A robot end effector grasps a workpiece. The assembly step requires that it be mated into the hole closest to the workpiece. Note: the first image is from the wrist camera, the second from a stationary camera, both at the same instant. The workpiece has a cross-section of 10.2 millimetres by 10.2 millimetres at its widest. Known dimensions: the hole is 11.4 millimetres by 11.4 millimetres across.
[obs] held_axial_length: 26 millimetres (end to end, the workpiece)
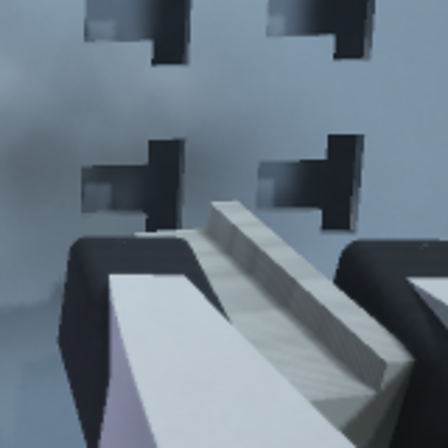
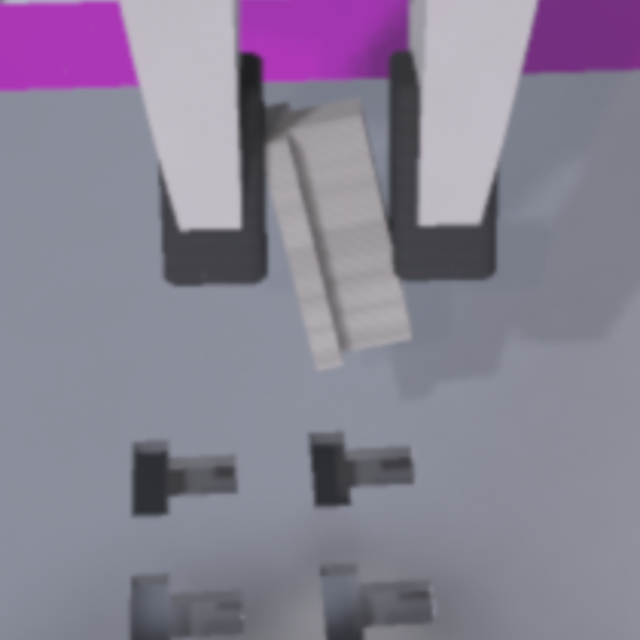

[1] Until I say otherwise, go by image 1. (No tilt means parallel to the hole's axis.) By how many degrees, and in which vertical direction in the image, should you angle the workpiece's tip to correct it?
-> 13° down

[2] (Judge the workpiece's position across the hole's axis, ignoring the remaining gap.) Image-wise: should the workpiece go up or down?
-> Up

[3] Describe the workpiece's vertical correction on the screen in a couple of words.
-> Move it up

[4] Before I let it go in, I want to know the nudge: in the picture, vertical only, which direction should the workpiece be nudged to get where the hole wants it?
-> Up

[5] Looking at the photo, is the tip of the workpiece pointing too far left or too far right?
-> It's pointing too far left.

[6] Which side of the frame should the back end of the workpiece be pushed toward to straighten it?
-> Left

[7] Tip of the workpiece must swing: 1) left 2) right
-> 2
